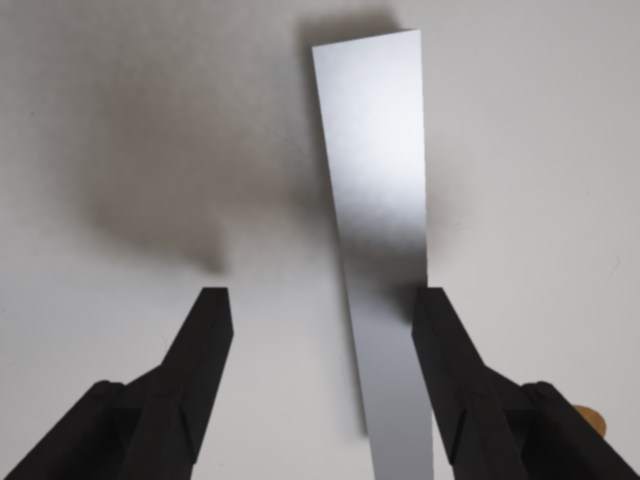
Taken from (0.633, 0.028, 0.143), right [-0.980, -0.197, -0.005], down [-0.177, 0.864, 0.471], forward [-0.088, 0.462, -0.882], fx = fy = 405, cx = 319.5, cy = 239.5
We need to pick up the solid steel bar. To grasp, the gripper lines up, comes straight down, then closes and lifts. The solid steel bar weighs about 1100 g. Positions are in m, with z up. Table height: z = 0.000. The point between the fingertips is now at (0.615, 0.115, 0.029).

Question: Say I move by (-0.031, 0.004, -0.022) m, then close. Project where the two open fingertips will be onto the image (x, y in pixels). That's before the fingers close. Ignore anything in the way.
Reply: (316, 298) and (472, 298)

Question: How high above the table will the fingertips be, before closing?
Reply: 0.007 m

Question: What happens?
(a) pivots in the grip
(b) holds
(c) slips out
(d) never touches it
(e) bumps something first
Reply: b
